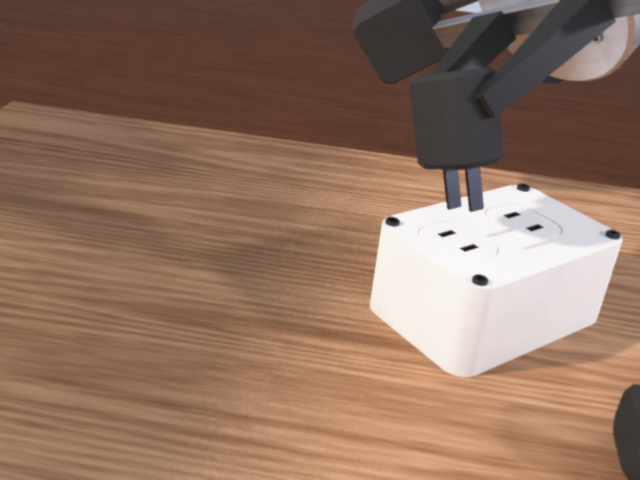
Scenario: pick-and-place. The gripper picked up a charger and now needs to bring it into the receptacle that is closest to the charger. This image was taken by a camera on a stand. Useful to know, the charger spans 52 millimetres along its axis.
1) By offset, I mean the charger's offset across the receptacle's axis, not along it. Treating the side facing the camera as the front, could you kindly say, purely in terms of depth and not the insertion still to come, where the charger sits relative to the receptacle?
In front of it
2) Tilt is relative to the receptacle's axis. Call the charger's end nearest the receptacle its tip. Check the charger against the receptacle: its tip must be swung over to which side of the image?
Left
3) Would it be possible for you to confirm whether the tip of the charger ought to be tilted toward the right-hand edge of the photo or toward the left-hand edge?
It ought to be tilted toward the left-hand edge.
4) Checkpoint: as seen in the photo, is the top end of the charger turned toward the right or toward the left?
left
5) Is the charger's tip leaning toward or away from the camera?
It's leaning toward the camera.
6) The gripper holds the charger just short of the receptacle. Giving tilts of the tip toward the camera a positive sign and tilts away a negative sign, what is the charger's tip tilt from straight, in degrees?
+14°
